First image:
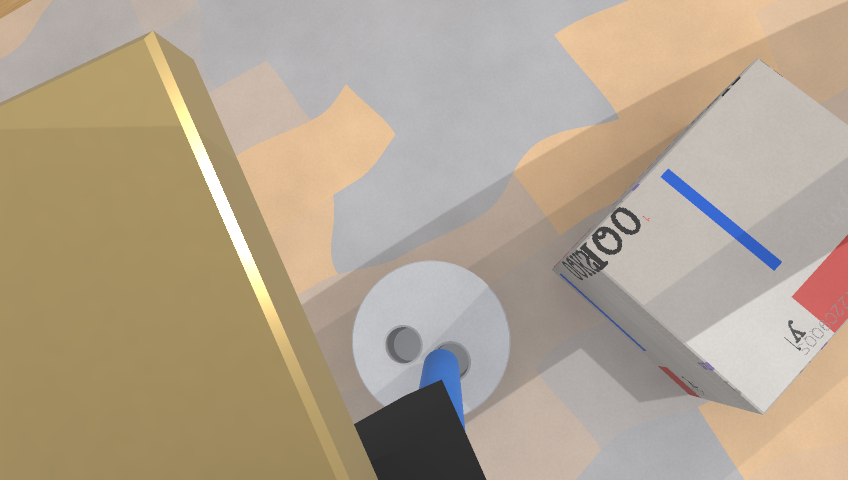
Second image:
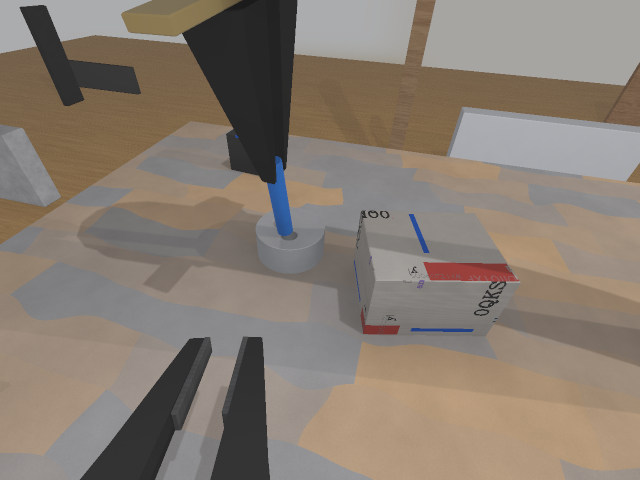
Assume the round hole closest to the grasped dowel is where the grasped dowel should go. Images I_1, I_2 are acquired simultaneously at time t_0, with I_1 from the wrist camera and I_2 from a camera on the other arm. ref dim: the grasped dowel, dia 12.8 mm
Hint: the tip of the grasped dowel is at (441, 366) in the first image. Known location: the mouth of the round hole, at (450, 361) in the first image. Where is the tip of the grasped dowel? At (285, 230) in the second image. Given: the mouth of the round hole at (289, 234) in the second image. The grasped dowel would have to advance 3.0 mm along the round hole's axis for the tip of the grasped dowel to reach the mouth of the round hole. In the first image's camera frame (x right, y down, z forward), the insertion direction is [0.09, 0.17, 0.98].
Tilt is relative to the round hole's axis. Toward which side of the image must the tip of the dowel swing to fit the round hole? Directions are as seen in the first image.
Right
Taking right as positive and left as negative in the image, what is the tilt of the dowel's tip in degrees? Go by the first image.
-2.5°
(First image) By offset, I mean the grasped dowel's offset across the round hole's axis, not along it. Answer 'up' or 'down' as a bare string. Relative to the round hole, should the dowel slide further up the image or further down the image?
up
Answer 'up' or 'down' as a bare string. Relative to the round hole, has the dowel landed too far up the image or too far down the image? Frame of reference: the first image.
down
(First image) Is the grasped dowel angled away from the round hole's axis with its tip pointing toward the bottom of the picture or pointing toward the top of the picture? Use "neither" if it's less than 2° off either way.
up
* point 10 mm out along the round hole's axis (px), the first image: (449, 363)
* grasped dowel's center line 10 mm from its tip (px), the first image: (440, 373)
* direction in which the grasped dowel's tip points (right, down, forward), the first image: [0.04, 0.00, 1.00]
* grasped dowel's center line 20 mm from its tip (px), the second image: (281, 213)
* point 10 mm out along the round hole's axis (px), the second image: (289, 225)
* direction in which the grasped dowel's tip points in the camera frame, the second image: [0.06, 0.65, 0.76]
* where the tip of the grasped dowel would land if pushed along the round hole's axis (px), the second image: (285, 233)
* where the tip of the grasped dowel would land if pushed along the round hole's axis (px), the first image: (441, 365)
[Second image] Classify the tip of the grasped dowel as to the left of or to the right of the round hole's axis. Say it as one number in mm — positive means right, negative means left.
-3
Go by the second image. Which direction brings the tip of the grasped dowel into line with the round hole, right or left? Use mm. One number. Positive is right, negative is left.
3
